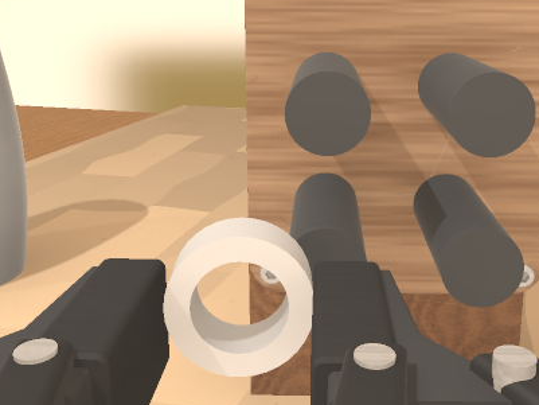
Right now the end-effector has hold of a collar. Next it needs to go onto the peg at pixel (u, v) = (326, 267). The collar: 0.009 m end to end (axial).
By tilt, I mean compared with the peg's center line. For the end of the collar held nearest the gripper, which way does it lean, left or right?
right
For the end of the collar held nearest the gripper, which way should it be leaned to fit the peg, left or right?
left
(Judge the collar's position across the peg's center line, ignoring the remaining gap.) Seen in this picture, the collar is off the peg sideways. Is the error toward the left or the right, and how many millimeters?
Toward the left, 14 mm
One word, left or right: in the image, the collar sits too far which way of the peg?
left
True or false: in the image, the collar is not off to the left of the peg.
False
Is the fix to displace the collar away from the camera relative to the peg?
No
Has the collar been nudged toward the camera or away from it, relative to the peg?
Away from it
